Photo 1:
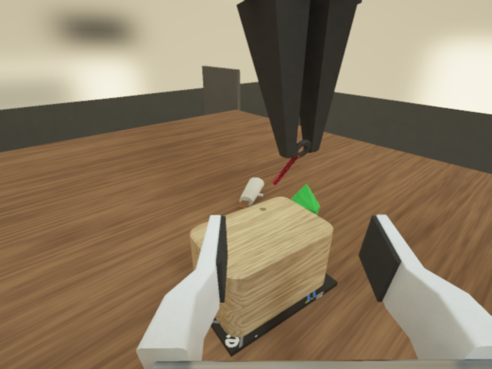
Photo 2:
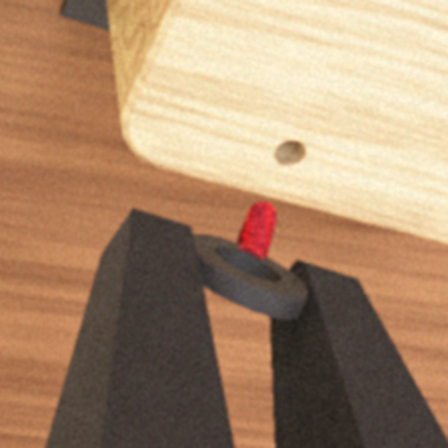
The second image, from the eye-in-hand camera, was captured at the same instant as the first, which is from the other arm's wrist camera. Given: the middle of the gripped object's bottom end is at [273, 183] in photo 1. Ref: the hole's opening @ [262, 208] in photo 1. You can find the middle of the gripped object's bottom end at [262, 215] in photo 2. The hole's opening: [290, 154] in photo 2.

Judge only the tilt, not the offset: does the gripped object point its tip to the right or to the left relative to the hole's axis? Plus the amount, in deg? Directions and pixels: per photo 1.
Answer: 32.7° left

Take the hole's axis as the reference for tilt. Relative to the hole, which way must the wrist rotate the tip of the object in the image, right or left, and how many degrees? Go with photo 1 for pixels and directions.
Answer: Right, 32.7 degrees

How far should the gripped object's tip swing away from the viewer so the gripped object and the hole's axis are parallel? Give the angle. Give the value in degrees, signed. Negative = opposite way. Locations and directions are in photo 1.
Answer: -0.3

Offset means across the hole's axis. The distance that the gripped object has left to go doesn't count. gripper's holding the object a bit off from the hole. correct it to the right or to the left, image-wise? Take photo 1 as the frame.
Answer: to the left

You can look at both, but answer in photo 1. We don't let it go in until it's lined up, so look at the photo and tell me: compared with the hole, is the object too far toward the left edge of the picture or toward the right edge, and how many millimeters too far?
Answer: Toward the right edge, 7.0 mm

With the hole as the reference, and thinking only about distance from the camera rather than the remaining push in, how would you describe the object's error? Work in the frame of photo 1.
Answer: Further from the camera than the target

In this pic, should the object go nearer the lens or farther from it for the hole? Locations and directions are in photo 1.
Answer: Nearer
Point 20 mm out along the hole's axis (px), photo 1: [263, 183]
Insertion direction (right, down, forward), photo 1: [-0.01, 0.89, 0.46]
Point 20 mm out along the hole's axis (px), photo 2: [321, 245]
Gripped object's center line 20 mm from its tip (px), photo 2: [251, 249]
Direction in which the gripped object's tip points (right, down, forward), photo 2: [0.16, 0.04, 0.99]
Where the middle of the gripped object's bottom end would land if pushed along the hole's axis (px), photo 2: [240, 136]
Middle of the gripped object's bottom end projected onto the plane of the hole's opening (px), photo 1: [272, 205]
